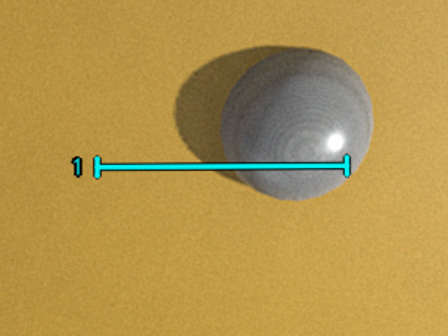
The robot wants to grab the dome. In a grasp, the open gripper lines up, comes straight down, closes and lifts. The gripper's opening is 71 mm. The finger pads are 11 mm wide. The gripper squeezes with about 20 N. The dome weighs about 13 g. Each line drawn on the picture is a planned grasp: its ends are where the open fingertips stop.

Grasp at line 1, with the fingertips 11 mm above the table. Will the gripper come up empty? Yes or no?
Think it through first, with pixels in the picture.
Open fingertips: (97, 167) and (346, 165)
Way in: a finger hits the dome at (353, 159).
Answer: Yes
